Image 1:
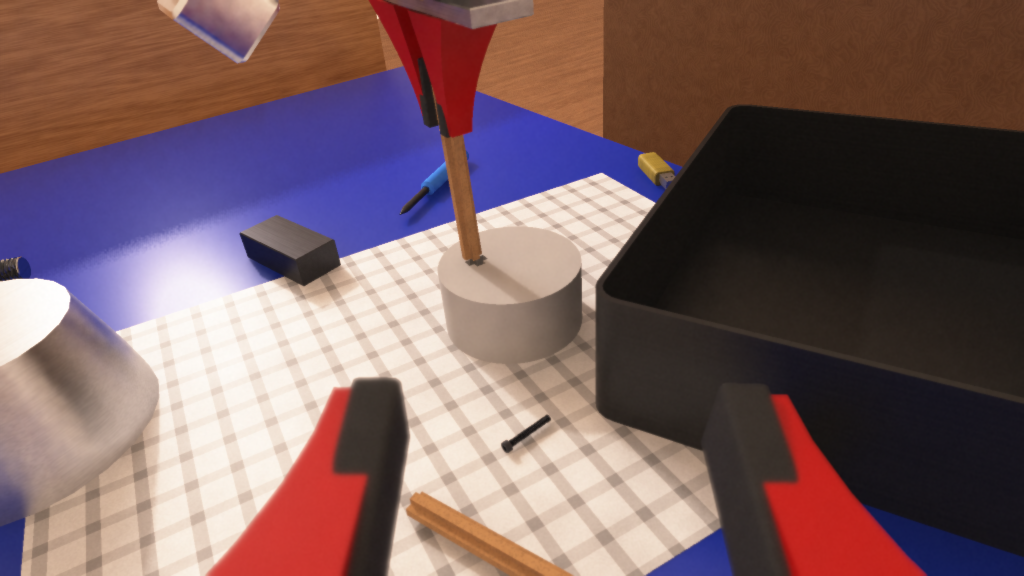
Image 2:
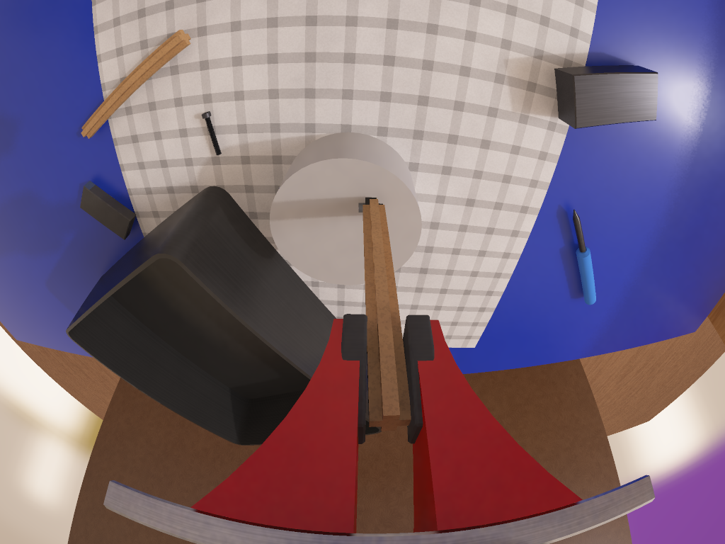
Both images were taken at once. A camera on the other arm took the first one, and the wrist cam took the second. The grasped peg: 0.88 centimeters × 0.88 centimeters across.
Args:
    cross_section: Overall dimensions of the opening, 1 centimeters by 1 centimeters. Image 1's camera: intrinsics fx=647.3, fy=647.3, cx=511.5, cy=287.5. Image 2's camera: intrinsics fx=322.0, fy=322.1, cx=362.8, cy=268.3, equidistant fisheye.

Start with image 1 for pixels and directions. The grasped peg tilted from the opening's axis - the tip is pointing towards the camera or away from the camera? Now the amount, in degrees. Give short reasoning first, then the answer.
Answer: Tip at (472, 256)
50 mm back along its center line: (455, 155)
If it were straight, that would be at (459, 155)
The difference has a component of 1.0 px away from the camera
At about 0.93 px/mm, that's 1.0 / 0.93 = 1.1 mm
Its back end leans asin(1.1 / 50) = 1° that way, so its tip points towards the camera
=> towards, 1°

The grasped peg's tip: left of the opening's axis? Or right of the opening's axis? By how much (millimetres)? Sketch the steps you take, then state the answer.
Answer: Tip at (472, 256), opening at (476, 260)
Gap along the axis ≈ 2.3 mm
Pushed straight in, it lands at (472, 260)
Its miss has a component of 3.3 px left
Scale that way ≈ 2.14 px/mm
Offset = 3.3 / 2.14 = 1.5 mm
=> left, 1.5 mm

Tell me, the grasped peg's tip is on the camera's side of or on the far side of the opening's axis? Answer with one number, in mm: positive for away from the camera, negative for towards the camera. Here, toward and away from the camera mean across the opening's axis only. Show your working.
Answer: Image 1: tip at (472, 256), opening at (476, 260)
Image 2: tip at (373, 208), opening at (370, 207)
Let g be the gap along the axis, d the offset away from image 1's camera, and s the offset to the right in image 1
s ≈ -1.6 mm
In image 1 it looks 2.2 mm out along the axis: 0.85 g + 0.53 d = 2.2
In image 2 it looks 1.2 mm across the axis (right is positive): 0.89 d - 0.46 s = 1.2
Solving: g = 2.3 mm, d = 0.5 mm
=> 0.5

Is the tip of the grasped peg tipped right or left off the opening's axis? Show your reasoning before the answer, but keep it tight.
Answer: Tip at (472, 256)
50 mm back along its center line: (455, 155)
If it were straight, that would be at (459, 155)
The difference has a component of 4.3 px left
At about 2.36 px/mm, that's 4.3 / 2.36 = 1.8 mm
Its back end leans asin(1.8 / 50) = 2° that way, so its tip points right
=> right
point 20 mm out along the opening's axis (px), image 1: (471, 222)
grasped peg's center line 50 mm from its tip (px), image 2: (381, 297)
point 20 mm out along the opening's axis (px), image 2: (370, 236)
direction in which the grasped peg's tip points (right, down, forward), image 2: [-0.02, -0.65, 0.76]
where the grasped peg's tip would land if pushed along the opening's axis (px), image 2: (373, 205)
